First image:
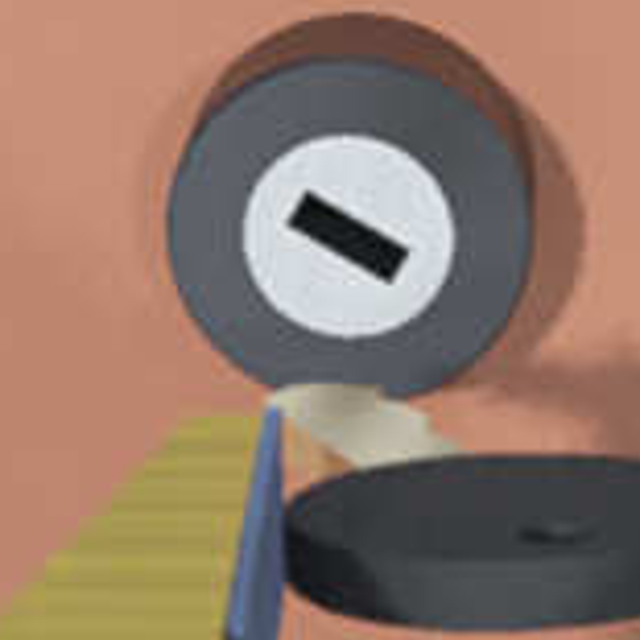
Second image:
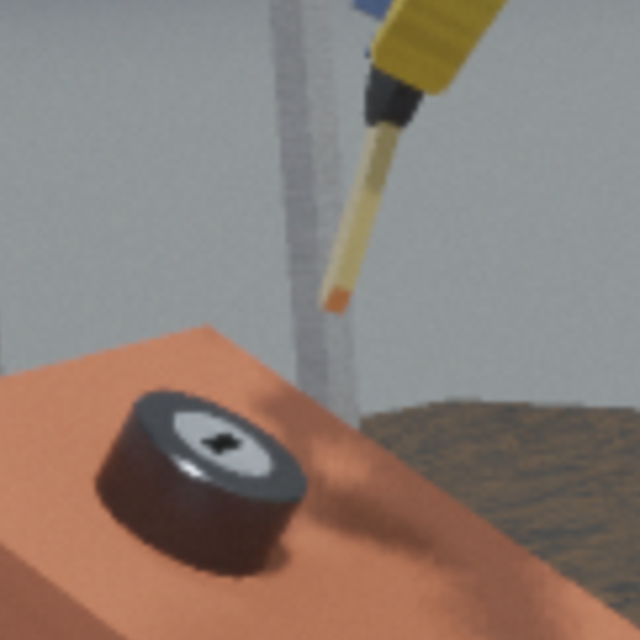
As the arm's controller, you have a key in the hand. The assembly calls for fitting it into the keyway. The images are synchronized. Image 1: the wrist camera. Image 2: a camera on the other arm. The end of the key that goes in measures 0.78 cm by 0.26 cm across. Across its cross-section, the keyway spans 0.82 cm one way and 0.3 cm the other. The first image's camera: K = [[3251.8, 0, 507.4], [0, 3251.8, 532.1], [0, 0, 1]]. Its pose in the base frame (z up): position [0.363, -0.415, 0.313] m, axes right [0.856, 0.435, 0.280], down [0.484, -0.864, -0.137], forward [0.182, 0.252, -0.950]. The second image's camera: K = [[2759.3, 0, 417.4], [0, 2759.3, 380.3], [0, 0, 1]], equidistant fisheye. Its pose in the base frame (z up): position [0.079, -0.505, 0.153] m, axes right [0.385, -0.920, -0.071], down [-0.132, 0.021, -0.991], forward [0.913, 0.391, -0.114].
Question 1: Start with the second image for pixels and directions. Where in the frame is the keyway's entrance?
[222, 443]
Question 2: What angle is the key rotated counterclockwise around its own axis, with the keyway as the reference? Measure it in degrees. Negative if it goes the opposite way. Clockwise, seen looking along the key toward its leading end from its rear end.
31
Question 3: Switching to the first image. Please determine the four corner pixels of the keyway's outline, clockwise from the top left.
[306, 187], [413, 249], [390, 286], [283, 224]
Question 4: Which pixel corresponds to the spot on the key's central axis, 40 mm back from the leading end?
[546, 561]
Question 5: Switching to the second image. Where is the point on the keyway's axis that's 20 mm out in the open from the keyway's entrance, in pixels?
[295, 310]
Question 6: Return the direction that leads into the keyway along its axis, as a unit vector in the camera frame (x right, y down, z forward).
[-0.47, 0.82, 0.32]
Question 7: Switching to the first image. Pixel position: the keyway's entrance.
[348, 237]
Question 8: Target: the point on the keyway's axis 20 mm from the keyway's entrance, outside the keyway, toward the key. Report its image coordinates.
[326, 336]
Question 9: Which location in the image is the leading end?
[310, 405]
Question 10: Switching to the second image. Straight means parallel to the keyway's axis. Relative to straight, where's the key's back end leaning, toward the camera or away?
It's leaning away from the camera.
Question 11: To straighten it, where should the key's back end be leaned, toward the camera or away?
It should be leaned toward the camera.
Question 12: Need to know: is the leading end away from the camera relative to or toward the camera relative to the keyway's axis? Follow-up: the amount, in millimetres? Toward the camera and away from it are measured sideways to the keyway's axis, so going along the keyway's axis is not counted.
0.0 mm
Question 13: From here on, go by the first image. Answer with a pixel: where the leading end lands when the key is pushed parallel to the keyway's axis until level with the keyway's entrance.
[336, 289]
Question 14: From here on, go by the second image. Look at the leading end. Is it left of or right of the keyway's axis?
right
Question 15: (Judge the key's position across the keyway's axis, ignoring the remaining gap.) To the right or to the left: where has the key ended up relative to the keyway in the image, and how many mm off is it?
To the right, 3.8 mm
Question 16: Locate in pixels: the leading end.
[330, 311]
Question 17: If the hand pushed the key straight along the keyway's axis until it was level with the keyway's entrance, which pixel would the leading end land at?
[248, 458]
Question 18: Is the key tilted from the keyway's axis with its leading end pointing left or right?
right
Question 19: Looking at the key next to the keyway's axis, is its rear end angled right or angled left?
left
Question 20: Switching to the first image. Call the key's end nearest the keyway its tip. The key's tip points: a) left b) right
a
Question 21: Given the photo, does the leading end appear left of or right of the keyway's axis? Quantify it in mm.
0.0 mm
